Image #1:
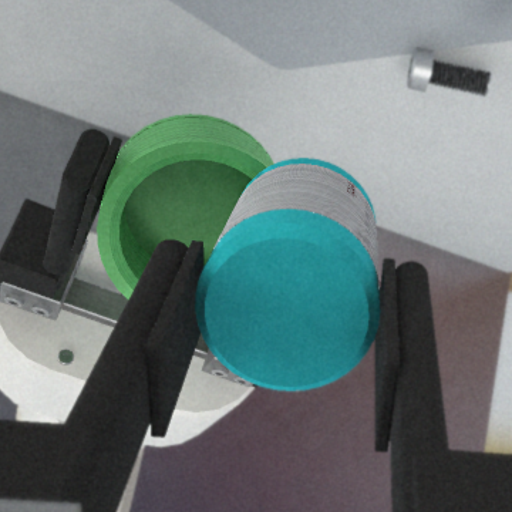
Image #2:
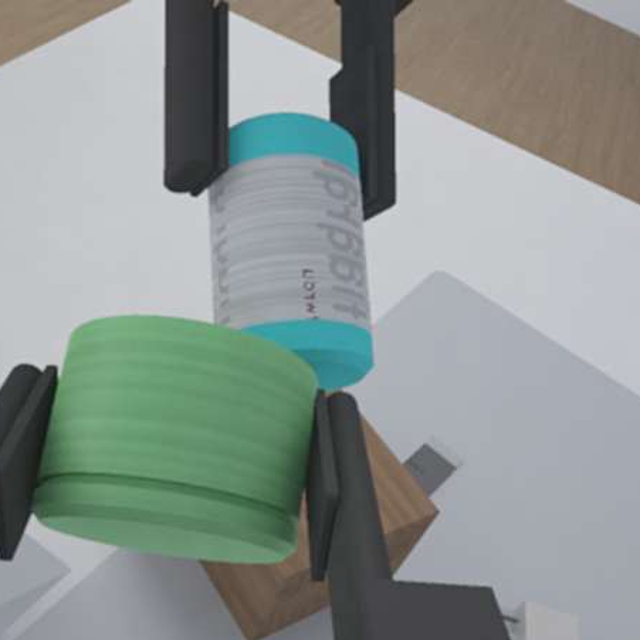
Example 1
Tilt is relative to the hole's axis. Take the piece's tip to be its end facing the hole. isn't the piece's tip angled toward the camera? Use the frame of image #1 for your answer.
no
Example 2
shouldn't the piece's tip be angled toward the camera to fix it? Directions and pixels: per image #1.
yes
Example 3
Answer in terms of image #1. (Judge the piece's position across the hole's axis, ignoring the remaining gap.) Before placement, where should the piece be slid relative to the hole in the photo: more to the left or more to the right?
It should be slid more to the left.
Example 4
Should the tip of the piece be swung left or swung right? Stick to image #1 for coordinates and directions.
It should be swung left.
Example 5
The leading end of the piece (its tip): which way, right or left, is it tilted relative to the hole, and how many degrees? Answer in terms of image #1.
Right, 12.0°
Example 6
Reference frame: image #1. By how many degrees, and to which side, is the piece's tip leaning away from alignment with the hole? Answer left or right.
12.0 degrees, right
